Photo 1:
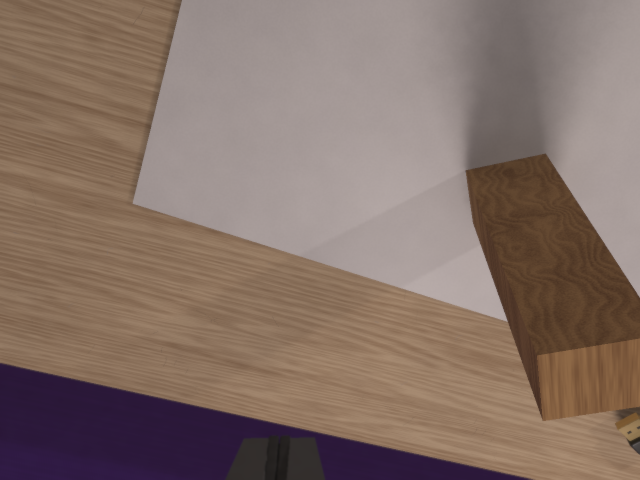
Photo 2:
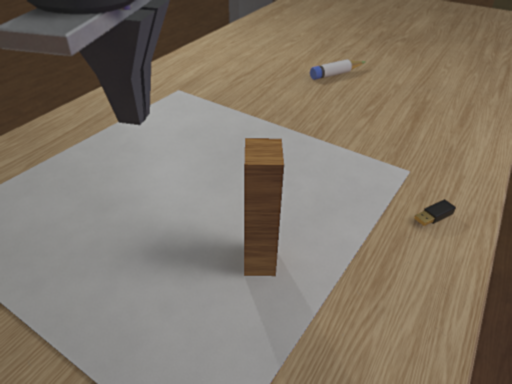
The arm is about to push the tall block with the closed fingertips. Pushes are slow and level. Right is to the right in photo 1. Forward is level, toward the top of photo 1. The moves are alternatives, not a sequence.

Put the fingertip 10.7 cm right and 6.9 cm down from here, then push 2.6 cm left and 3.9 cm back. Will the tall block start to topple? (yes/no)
yes

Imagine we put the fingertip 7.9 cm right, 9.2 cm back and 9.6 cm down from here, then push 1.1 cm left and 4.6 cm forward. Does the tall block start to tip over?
Yes

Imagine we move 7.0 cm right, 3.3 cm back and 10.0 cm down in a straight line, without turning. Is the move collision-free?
No.
